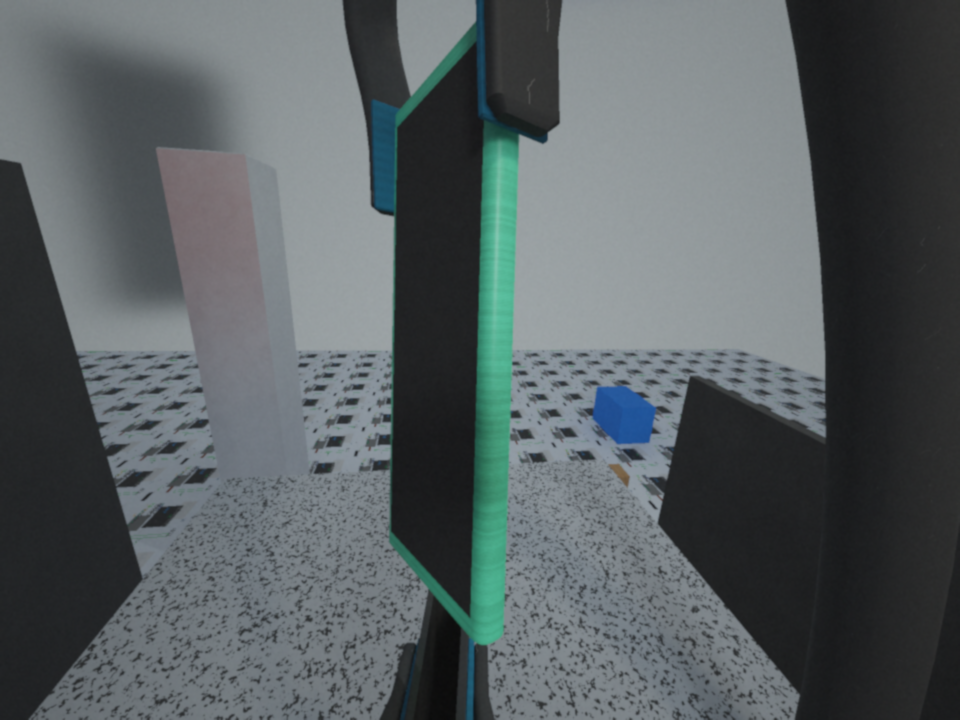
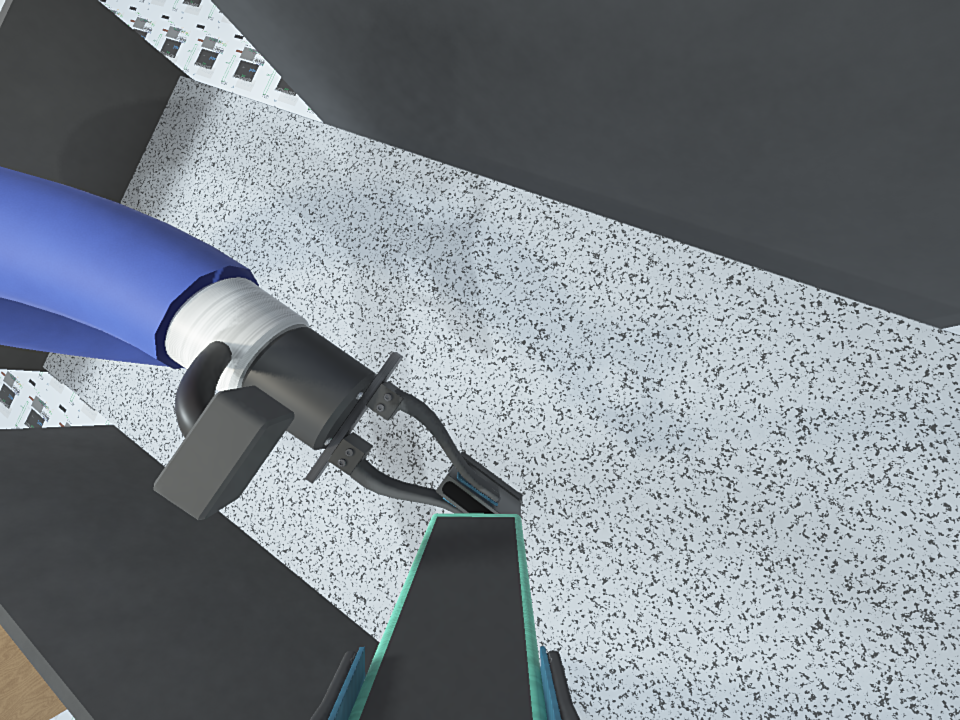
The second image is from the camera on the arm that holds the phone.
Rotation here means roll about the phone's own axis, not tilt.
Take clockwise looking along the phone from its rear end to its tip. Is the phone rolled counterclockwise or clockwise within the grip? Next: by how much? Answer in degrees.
0 degrees
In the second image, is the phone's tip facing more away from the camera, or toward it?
Away
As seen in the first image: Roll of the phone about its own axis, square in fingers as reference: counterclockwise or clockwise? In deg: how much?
0 degrees
